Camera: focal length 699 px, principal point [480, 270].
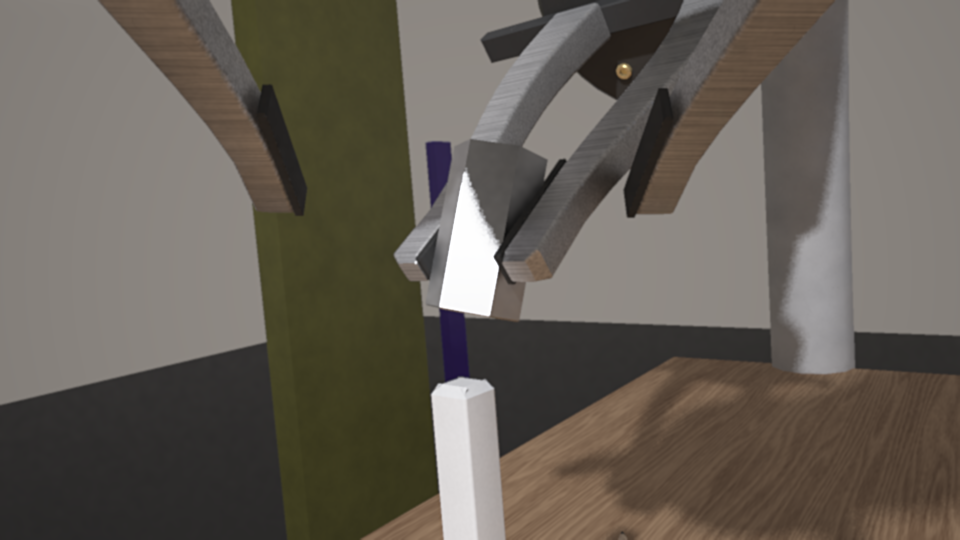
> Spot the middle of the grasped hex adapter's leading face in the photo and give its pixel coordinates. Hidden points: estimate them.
[471, 313]
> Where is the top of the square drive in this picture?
[462, 382]
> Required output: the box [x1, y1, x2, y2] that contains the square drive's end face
[435, 376, 488, 389]
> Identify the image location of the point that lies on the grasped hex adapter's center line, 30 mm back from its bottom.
[497, 169]
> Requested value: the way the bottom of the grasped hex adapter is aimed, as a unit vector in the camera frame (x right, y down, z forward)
[-0.18, 0.98, -0.05]
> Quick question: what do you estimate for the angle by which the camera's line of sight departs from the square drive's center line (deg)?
76°
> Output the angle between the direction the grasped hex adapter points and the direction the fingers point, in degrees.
39°
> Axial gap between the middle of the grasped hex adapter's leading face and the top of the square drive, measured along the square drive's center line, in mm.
14 mm
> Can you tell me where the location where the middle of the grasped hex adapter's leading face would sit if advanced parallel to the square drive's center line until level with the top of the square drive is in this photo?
[476, 380]
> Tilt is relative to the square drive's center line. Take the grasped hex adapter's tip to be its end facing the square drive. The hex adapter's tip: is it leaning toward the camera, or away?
toward
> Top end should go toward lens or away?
toward
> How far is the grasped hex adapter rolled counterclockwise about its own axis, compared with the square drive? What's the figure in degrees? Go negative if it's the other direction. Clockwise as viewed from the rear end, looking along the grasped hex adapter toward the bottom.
1
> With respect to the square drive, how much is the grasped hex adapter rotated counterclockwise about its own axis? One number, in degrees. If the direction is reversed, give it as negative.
1
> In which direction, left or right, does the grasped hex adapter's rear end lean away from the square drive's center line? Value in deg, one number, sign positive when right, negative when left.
15
